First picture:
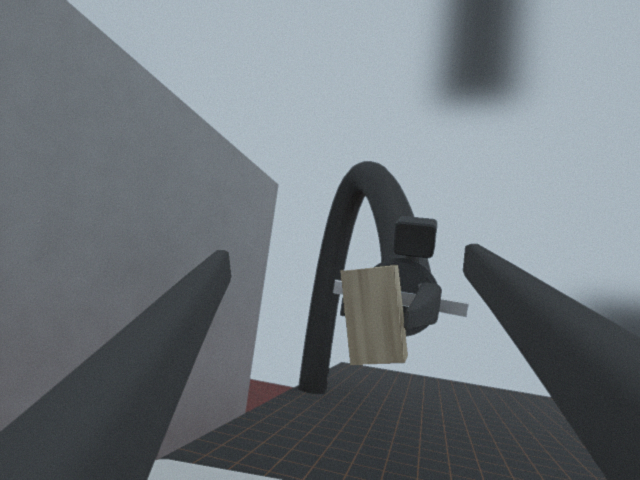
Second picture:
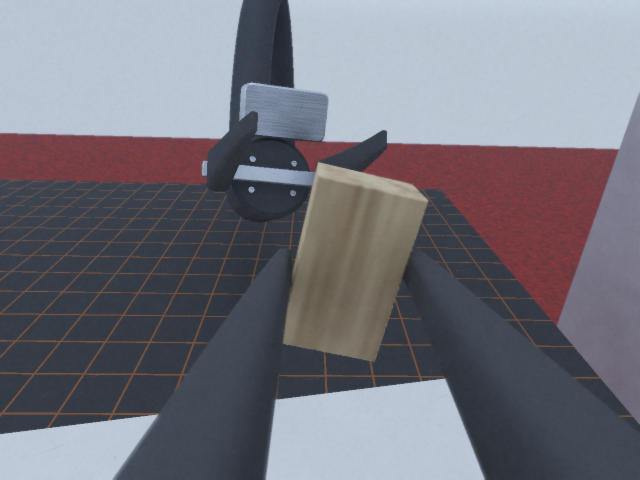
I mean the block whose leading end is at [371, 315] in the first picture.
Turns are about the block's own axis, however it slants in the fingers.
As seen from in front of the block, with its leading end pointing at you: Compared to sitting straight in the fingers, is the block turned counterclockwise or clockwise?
counterclockwise
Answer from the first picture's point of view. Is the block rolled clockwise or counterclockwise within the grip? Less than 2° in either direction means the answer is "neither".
counterclockwise
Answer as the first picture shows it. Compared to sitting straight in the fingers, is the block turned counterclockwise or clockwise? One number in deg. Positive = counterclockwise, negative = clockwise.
15
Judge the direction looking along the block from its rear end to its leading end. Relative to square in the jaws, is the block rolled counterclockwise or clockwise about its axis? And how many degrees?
clockwise, 15°
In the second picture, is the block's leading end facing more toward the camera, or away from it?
away
